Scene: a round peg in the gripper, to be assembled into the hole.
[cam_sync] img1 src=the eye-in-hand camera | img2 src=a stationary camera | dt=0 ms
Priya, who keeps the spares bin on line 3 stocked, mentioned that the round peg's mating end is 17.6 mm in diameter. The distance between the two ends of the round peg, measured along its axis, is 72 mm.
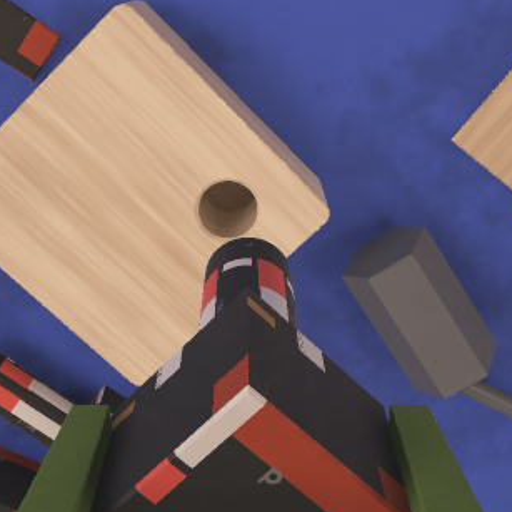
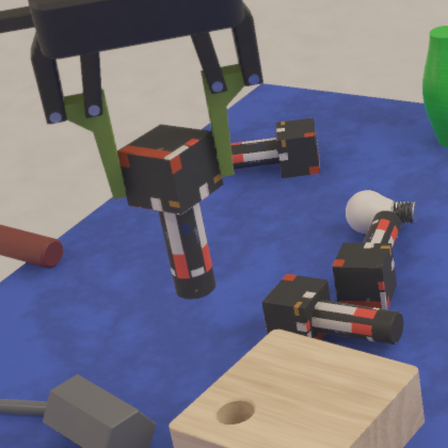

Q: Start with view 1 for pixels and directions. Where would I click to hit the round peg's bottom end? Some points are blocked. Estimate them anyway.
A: (248, 275)
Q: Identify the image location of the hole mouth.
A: (228, 210)
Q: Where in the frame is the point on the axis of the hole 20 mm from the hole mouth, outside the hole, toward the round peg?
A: (226, 232)
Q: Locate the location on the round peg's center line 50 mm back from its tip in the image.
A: (249, 421)
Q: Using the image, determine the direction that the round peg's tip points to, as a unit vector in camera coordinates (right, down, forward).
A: [-0.01, -0.33, 0.94]
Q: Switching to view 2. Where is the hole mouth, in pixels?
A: (234, 410)
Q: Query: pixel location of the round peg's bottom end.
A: (196, 289)
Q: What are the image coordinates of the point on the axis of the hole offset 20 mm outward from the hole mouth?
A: (228, 376)
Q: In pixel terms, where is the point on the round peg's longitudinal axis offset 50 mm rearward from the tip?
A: (174, 188)
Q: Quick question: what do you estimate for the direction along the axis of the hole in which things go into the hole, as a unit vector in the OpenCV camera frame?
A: [0.08, 0.89, 0.44]
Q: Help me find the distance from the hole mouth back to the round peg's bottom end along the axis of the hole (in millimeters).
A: 75 mm
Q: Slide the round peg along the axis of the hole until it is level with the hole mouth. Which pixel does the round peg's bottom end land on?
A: (224, 426)
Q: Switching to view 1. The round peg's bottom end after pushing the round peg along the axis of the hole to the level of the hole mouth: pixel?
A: (248, 179)
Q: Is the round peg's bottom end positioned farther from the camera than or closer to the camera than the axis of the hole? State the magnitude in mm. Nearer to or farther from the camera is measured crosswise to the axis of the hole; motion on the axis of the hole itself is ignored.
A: Closer, 10 mm
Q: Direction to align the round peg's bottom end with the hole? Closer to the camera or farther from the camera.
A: Farther
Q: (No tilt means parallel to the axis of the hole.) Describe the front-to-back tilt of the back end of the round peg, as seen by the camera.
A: Leaning away from the camera
